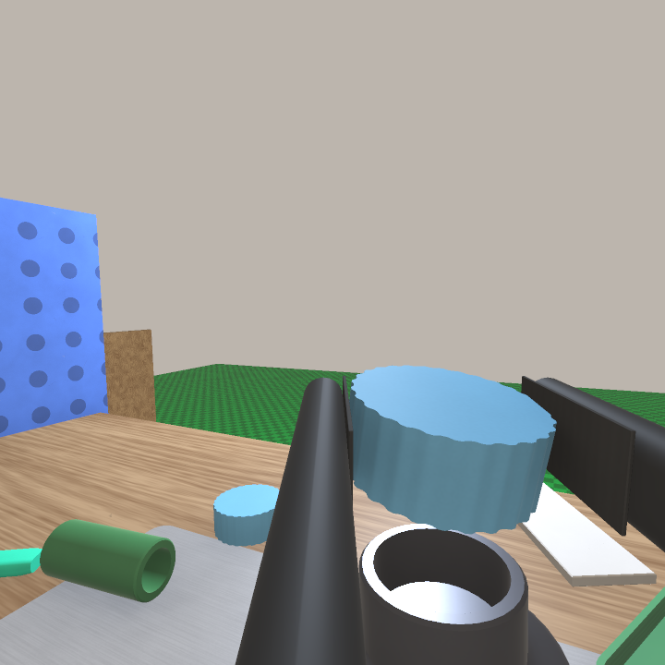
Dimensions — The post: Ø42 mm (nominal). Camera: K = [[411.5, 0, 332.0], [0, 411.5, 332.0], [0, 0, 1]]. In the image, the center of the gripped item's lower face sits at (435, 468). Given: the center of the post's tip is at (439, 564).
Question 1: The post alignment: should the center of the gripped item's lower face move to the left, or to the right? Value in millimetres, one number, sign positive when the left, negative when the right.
-0.9
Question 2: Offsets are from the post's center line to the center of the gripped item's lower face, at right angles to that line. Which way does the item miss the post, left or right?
left
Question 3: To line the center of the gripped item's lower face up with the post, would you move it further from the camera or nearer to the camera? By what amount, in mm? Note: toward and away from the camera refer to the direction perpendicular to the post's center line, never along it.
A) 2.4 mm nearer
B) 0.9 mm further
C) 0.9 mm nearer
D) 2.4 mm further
B
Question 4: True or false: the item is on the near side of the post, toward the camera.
True
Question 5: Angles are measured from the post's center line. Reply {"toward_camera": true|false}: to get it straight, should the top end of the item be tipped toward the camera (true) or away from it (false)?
{"toward_camera": false}
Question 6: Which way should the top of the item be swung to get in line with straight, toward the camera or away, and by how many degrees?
Away from the camera, 7°
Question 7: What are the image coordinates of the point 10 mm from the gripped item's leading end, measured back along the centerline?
(441, 432)
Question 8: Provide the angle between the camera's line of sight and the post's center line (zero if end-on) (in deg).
57
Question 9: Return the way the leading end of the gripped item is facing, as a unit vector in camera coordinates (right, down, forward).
[-0.10, 0.97, 0.22]
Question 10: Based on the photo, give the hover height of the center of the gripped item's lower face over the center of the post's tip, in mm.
26.1
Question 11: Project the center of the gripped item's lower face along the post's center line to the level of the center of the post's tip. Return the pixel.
(435, 566)
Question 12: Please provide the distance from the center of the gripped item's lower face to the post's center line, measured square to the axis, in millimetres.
1.3
